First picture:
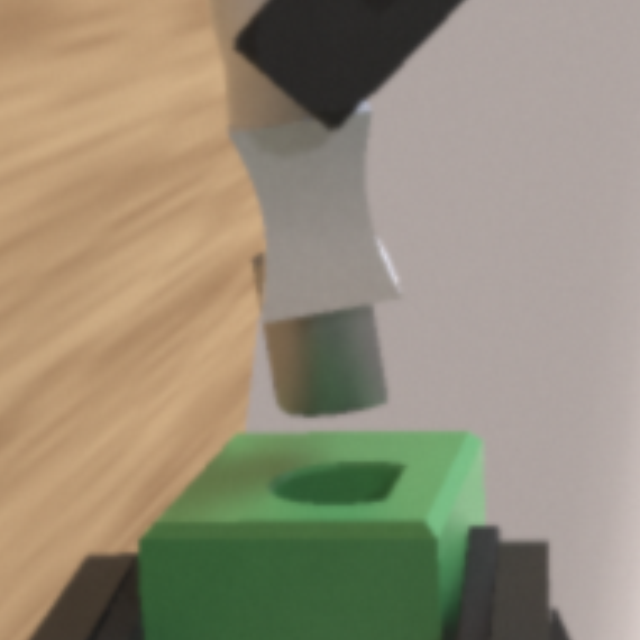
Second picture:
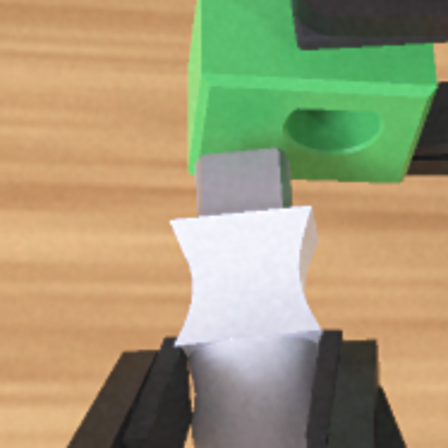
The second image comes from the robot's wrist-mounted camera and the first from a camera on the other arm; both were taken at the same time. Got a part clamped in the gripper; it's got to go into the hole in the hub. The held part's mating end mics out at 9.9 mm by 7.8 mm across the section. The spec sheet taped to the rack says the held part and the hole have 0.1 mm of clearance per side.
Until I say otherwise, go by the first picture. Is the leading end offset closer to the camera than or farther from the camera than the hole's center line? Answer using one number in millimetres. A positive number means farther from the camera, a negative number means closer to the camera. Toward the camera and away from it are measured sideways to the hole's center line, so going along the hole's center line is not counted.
9.8

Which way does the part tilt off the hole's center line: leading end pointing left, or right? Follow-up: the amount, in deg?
Right, 7.4 degrees

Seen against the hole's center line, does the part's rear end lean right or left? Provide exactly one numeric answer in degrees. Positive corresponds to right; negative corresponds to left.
-7.4

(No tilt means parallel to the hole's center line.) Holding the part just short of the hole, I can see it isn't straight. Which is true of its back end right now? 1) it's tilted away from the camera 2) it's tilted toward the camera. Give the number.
2

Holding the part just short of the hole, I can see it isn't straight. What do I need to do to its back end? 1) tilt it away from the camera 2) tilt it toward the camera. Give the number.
1

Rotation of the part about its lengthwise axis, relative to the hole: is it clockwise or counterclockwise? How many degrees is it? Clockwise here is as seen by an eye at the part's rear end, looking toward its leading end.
Counterclockwise, 13.0 degrees
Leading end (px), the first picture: (346, 396)
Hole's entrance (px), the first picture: (348, 482)
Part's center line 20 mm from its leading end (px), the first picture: (299, 123)
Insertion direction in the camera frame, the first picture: [0.02, 0.99, 0.13]
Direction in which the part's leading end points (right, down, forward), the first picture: [0.14, 0.97, 0.17]
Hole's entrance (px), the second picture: (333, 127)
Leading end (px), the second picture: (242, 161)
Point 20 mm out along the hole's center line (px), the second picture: (343, 294)
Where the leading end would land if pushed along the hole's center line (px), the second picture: (242, 132)
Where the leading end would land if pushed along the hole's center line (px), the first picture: (347, 446)

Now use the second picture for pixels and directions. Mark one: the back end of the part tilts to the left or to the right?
right

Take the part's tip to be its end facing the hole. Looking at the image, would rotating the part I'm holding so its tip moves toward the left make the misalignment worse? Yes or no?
Yes

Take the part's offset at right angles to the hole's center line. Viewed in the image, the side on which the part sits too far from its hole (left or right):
Left

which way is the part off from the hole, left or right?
left
